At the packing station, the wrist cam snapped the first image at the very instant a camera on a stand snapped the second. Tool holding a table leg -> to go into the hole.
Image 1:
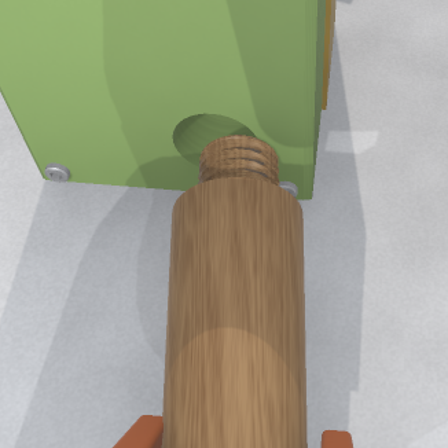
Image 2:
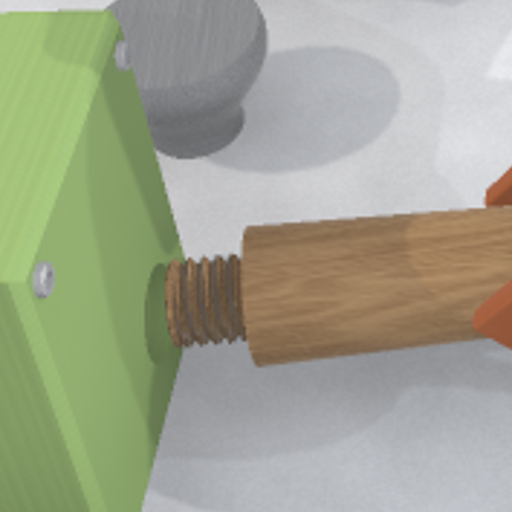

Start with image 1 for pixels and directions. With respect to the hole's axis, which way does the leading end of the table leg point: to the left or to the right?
Left
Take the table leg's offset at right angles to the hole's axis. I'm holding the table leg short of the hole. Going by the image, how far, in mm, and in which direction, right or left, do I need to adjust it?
4.9 mm, left
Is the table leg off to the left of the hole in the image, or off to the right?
It's off to the right.
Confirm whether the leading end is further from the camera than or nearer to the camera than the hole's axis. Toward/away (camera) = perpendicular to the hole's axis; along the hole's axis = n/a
Further
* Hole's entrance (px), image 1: (216, 144)
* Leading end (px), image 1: (239, 159)
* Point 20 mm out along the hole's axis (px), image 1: (199, 227)
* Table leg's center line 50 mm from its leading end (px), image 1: (235, 398)
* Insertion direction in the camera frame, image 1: [0.07, -0.84, 0.54]
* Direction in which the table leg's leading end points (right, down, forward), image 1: [-0.06, -0.84, 0.53]
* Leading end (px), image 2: (173, 304)
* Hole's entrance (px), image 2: (159, 313)
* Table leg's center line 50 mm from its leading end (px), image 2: (453, 275)
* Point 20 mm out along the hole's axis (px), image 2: (271, 313)
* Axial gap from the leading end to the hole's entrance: 1.1 mm
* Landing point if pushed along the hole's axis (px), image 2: (167, 304)
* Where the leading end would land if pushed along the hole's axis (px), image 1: (239, 155)
